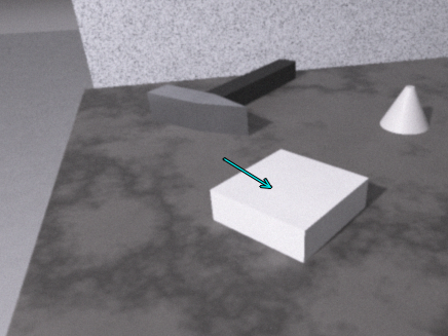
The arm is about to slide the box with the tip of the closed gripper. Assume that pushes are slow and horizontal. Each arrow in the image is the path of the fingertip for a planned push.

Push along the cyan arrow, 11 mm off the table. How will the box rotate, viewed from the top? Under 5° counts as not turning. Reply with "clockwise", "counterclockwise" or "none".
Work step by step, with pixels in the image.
The push goes from [224, 159] to [270, 187].
In the image, it goes mostly right.
The center of mass is at [290, 198].
The push's line passes through the center of mass.
Pushing right, through the center of mass, slides it with almost no turn.
Answer: none
